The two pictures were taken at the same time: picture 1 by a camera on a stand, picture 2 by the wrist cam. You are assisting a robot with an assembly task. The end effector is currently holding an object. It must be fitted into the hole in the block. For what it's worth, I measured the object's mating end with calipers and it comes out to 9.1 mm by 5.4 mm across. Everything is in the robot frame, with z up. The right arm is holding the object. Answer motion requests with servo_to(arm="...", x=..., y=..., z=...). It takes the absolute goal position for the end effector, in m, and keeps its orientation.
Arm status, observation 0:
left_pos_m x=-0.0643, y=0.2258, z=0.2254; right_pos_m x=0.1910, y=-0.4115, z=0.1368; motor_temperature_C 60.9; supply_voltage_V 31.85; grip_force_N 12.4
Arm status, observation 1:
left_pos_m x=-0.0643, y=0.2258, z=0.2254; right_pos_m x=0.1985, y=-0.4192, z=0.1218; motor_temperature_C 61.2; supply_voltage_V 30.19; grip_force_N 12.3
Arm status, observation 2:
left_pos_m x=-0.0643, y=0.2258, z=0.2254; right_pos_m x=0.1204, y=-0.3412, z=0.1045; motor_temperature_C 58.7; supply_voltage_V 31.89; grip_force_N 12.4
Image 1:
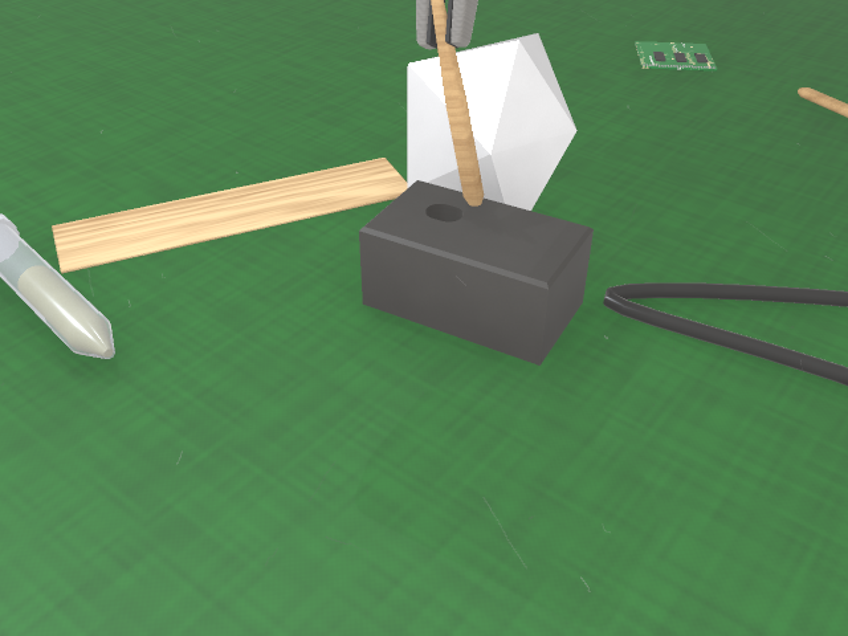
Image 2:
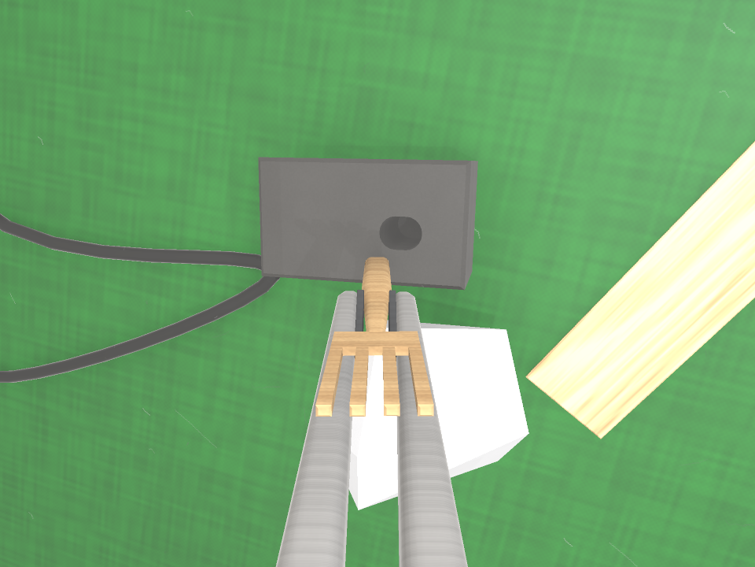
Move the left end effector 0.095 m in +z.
servo_to(arm="left", x=-0.0643, y=0.2258, z=0.3204)
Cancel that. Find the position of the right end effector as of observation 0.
x=0.1910, y=-0.4115, z=0.1368
